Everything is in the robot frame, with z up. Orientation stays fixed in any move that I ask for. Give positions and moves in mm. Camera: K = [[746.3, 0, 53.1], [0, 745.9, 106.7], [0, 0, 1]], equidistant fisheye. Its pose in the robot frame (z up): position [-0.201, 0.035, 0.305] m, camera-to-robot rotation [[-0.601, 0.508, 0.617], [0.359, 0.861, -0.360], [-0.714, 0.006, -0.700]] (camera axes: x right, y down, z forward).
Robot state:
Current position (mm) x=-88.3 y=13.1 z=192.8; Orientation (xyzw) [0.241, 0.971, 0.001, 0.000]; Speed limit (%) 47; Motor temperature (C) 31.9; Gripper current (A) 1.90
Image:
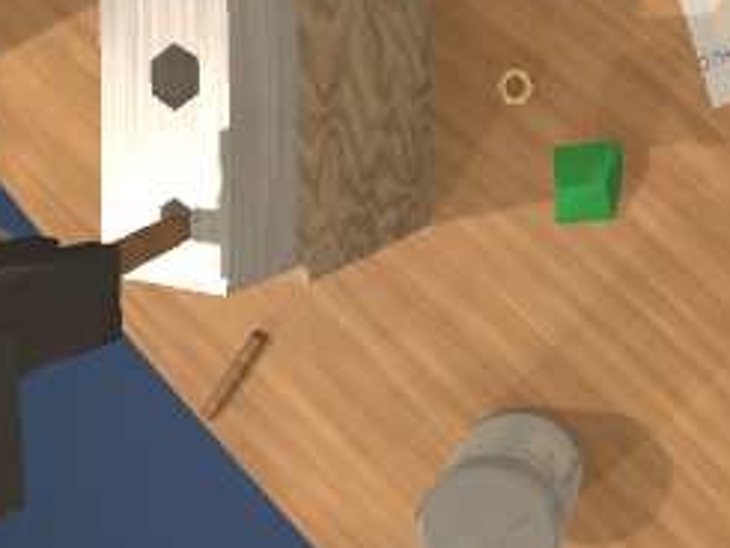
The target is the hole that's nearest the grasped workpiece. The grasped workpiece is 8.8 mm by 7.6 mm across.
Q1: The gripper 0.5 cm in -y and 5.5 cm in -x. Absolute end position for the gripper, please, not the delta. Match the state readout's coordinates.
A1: x=-143.3 y=8.1 z=192.8

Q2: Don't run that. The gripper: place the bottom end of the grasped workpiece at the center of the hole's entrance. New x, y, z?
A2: x=-86.0 y=9.6 z=189.3
